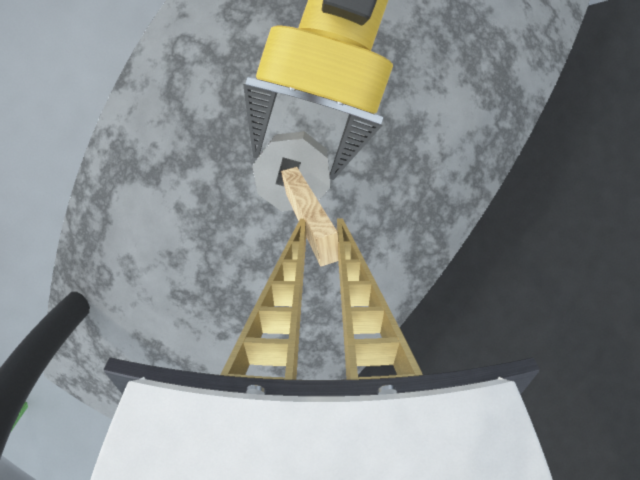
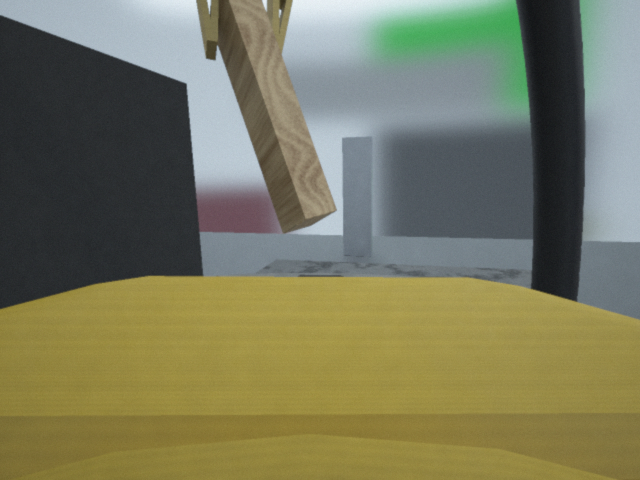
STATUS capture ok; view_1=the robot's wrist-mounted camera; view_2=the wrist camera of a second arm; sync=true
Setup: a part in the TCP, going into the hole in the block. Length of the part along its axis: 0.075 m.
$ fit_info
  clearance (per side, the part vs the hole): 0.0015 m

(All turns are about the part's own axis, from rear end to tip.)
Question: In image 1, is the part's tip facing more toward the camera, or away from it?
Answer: Away
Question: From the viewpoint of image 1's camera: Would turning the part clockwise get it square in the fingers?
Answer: Yes
